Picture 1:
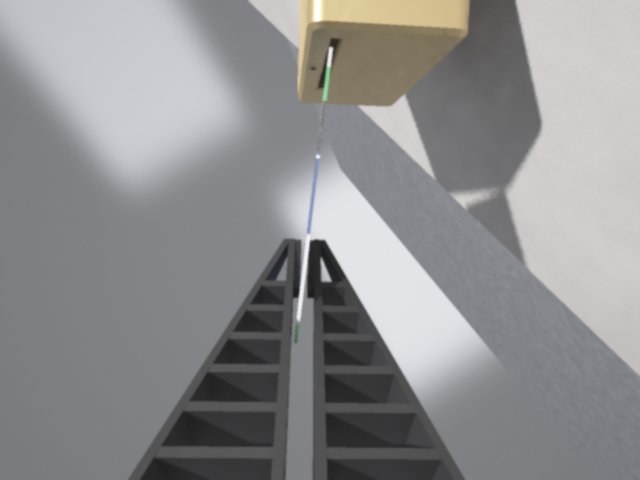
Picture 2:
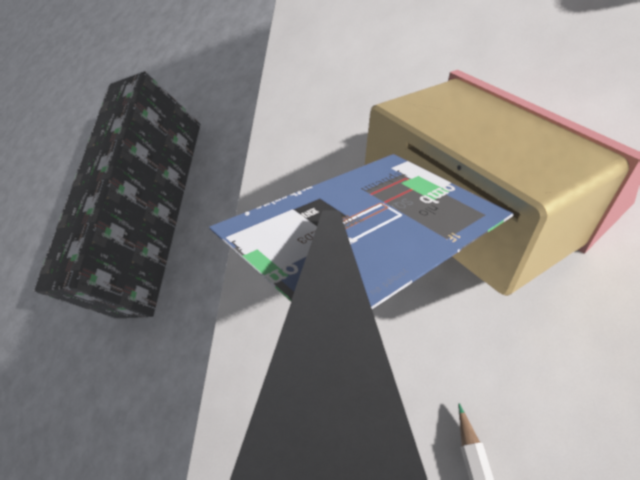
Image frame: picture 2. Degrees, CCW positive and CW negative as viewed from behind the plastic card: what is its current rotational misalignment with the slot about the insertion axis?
3°

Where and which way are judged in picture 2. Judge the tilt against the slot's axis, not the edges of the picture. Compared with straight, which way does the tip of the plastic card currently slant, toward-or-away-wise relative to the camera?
Away from the camera

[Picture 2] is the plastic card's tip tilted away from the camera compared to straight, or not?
yes
